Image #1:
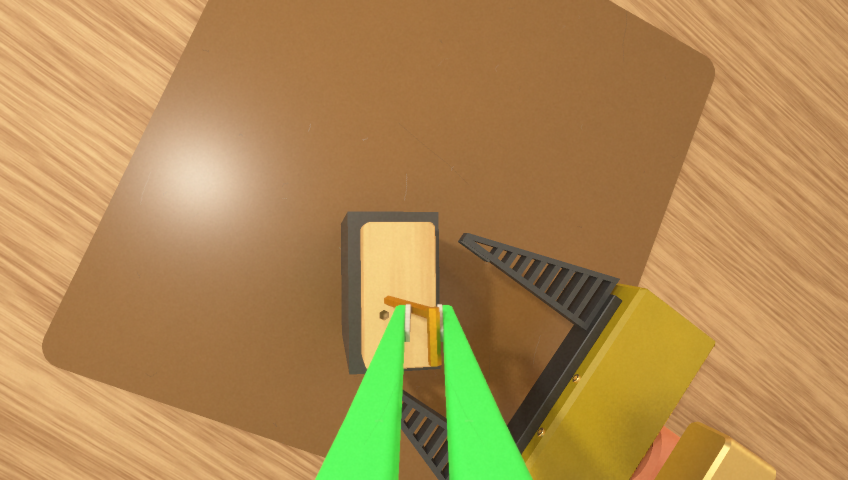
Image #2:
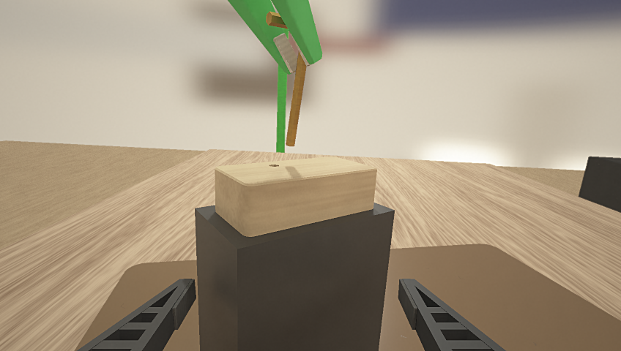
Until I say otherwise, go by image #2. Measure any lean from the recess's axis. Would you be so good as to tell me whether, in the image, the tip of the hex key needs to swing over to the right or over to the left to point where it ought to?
It needs to swing 6° over to the right.
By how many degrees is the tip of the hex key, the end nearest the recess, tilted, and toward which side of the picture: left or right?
6° to the left
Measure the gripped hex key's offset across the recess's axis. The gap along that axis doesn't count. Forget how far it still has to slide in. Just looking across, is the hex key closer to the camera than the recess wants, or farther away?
farther away
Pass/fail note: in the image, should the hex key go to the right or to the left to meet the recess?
To the left
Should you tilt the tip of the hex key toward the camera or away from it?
toward
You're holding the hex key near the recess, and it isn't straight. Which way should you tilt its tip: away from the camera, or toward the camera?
toward
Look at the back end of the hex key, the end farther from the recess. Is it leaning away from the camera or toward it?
Toward it
